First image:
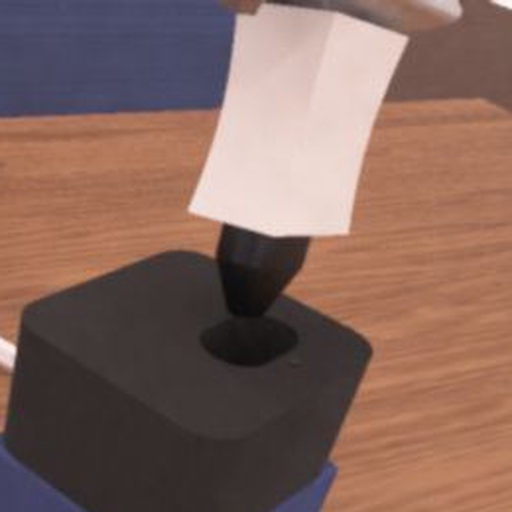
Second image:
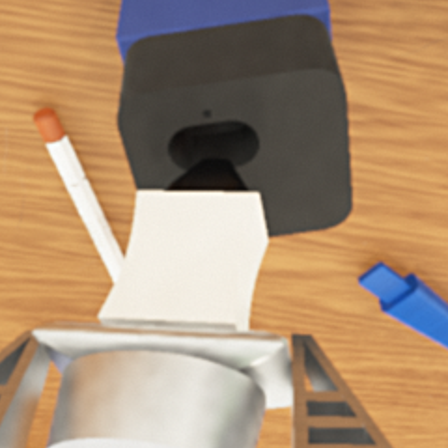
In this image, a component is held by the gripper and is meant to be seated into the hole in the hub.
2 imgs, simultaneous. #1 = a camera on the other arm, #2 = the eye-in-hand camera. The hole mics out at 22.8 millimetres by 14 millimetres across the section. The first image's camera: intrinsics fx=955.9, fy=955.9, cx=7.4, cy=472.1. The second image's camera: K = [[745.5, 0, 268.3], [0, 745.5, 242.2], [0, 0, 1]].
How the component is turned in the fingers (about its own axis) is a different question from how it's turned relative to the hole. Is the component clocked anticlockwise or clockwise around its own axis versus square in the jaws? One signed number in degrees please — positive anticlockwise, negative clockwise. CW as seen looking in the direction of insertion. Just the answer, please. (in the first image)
+7
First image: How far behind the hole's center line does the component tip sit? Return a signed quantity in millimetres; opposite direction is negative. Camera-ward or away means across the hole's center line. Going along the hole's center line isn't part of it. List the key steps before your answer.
The first image: tip at (244, 313), hole at (249, 339)
The second image: tip at (216, 165), hole at (213, 147)
Let g be the gap along the axis, d the offset away from the first image's camera, and s the offset to the right in the first image
s ≈ -2.3 mm
In the first image it looks 4.2 mm out along the axis: 0.88 g + 0.47 d = 4.2
In the second image it looks 0.4 mm across the axis (right is positive): -0.83 d - 0.56 s = 0.4
Solving: g = 4.2 mm, d = 1.1 mm
Answer: +1.1
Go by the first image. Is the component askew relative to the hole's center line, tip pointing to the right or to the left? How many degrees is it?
2 degrees right
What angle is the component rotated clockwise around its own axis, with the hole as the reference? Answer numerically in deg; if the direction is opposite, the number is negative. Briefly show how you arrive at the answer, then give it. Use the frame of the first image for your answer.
Across its tip, its midline runs from (234, 310) to (256, 317)
Matched to the hole, that would run from (234, 310) to (256, 317)
So it's rolled about 0°
Answer: 0
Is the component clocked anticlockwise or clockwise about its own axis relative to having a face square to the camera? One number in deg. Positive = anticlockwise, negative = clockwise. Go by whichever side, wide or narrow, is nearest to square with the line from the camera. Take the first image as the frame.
-28
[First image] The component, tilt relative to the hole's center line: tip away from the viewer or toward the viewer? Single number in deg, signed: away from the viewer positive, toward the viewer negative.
-15
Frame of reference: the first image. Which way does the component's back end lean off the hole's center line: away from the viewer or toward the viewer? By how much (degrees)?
15 degrees away
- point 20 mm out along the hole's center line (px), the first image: (281, 241)
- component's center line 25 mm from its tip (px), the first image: (282, 176)
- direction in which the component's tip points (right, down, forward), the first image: [-0.17, 0.90, 0.40]
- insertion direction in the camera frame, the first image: [-0.12, 0.77, 0.63]
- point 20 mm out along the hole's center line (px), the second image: (215, 197)
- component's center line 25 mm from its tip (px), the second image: (197, 245)
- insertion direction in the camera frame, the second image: [-0.08, -0.66, 0.74]
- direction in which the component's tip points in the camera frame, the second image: [0.13, -0.78, 0.61]
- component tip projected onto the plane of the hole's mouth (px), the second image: (215, 155)
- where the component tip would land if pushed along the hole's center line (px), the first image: (238, 333)
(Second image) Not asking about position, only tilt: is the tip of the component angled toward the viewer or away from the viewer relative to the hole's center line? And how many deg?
11 degrees toward
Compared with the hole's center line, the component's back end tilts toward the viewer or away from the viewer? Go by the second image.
away
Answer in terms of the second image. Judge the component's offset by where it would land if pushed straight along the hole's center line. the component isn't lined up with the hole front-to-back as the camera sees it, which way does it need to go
forward, toward the camera
